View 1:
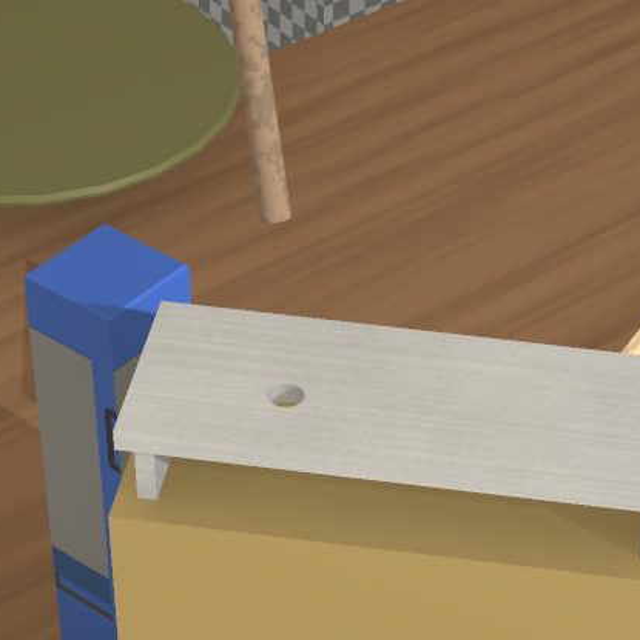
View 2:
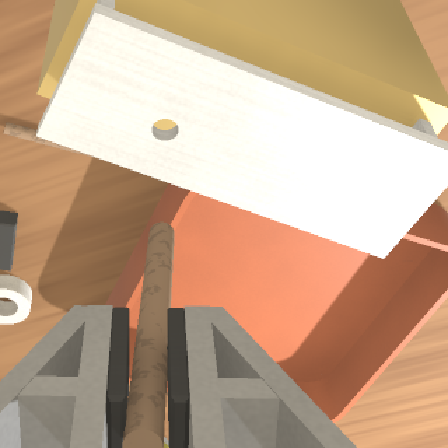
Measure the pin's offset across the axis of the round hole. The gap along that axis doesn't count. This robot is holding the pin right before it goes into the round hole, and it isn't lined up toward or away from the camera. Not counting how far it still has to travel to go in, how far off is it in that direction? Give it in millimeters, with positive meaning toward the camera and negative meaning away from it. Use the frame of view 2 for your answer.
+1.4 mm
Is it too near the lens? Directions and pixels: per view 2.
Yes
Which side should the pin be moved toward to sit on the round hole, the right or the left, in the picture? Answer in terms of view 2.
right
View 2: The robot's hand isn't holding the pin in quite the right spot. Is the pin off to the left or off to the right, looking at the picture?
It's off to the left.
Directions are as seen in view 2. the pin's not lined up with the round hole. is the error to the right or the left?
to the left
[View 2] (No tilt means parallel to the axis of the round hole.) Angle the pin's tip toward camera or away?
toward
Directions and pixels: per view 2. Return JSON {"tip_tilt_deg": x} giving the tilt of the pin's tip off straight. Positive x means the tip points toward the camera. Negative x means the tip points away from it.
{"tip_tilt_deg": -21}
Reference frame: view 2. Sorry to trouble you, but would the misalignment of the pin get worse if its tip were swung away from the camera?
Yes
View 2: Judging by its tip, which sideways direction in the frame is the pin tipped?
Right
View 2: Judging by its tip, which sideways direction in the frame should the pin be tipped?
Left
